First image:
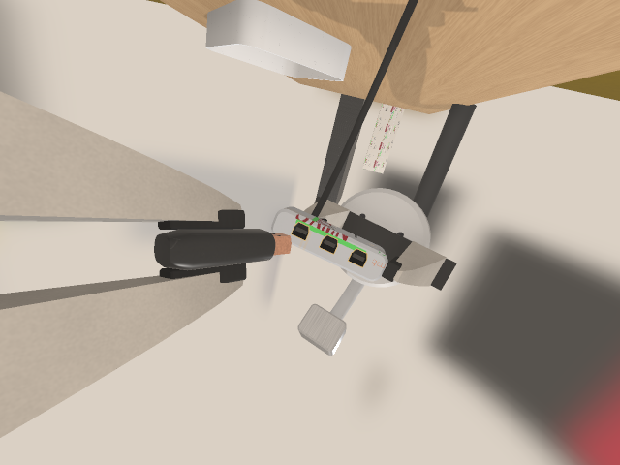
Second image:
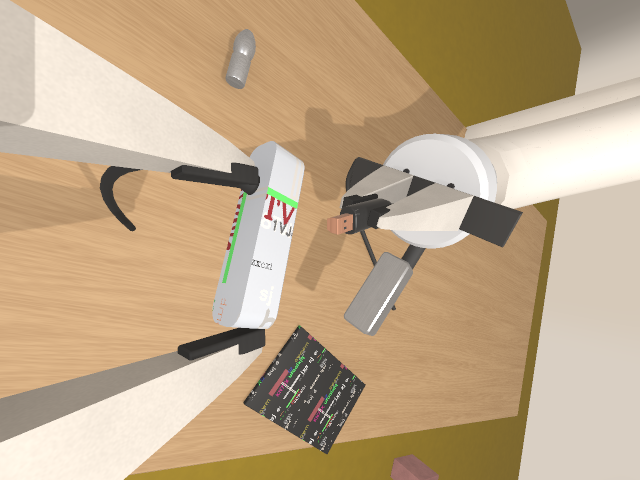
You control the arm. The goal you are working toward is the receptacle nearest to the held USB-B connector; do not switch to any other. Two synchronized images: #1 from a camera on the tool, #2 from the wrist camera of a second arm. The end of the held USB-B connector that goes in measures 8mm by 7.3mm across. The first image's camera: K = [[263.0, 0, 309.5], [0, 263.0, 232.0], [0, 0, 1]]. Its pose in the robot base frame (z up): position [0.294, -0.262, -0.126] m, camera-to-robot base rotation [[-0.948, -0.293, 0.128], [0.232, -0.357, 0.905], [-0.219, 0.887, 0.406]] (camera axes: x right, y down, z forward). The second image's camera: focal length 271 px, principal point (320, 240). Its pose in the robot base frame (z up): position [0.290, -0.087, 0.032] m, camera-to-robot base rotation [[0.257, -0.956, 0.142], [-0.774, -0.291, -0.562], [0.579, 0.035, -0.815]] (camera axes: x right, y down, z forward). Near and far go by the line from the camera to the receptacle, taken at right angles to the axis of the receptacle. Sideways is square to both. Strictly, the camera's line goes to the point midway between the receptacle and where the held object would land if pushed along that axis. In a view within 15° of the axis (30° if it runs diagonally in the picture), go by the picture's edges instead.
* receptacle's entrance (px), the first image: (301, 230)
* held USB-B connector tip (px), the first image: (285, 242)
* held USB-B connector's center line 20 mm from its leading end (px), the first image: (246, 245)
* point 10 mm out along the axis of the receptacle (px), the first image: (296, 234)
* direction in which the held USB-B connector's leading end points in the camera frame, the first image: [0.64, -0.02, 0.77]
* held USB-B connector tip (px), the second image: (332, 225)
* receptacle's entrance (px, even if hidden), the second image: (285, 201)
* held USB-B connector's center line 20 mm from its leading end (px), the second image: (356, 218)
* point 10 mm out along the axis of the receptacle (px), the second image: (302, 210)
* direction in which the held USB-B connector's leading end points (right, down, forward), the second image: [-0.70, 0.24, -0.68]
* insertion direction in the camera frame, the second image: [-0.64, -0.28, -0.71]
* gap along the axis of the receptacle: 0.0314 m
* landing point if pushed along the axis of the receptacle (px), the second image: (285, 201)
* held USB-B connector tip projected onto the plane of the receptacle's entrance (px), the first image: (300, 230)
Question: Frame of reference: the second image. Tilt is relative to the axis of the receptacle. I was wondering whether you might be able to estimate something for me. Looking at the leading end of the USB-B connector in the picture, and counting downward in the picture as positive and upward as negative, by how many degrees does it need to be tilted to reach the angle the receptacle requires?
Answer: -29.0°
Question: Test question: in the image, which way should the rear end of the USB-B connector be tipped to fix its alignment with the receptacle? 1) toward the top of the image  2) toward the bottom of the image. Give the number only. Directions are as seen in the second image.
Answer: 2
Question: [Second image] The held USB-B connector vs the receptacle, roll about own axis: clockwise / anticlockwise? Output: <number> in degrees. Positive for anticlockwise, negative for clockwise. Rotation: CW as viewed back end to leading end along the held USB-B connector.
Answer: 15.5
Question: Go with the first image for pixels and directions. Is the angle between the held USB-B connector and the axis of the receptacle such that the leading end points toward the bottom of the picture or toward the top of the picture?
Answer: down
